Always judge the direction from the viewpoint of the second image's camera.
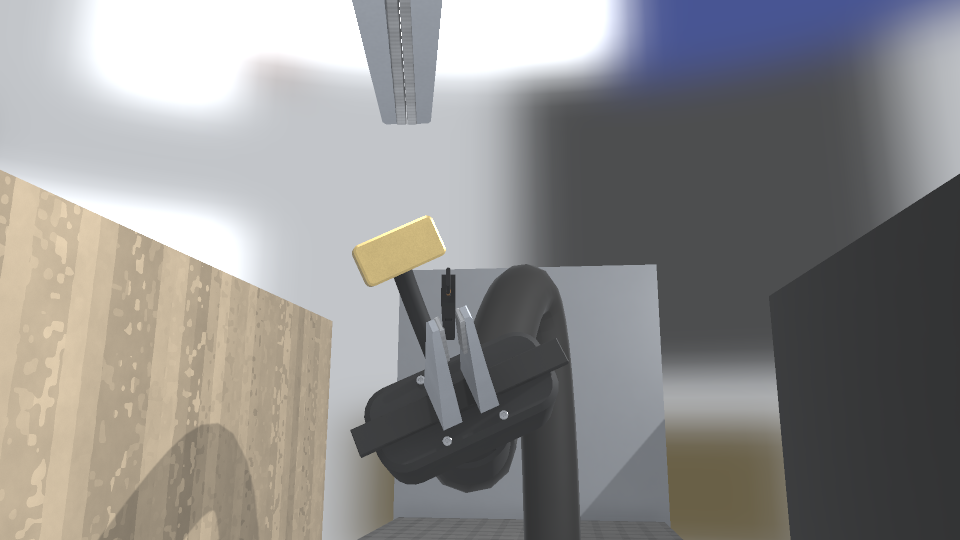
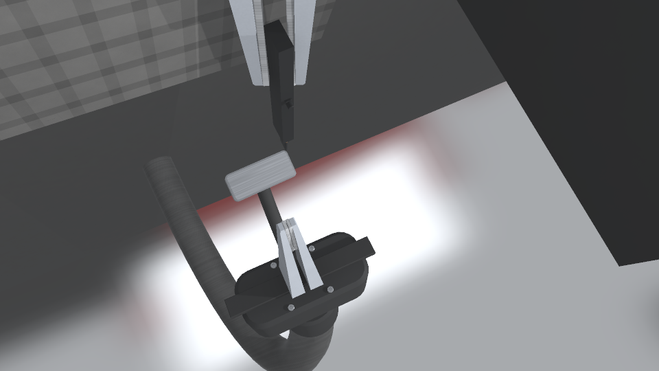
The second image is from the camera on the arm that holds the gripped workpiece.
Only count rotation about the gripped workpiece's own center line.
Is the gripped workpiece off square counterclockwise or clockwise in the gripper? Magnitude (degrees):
Counterclockwise, 24°
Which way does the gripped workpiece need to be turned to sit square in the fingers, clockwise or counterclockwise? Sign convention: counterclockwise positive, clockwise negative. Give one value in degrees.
-24
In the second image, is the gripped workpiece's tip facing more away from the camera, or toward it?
Away
